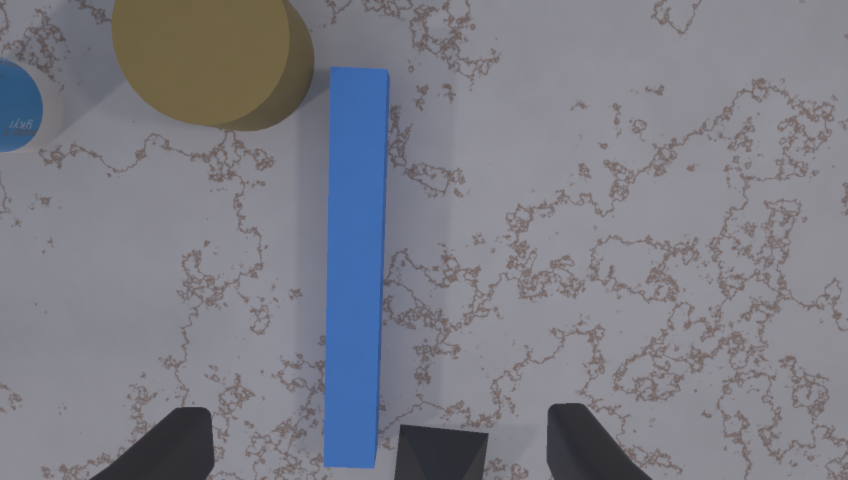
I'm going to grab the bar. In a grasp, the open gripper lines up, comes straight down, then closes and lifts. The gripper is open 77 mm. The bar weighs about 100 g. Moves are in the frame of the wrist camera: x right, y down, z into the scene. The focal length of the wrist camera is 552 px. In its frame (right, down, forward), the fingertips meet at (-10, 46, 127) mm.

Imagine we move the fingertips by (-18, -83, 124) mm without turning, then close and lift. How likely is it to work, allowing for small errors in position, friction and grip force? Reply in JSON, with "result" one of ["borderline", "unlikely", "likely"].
{"result": "borderline"}

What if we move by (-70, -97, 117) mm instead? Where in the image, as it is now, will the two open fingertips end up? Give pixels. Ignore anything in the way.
(155, 124) and (330, 123)

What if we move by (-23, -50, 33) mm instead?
(179, 225) and (443, 223)

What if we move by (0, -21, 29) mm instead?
(252, 328) and (523, 326)

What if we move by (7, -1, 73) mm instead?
(309, 364) and (522, 361)

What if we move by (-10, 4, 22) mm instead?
(205, 425) and (490, 422)
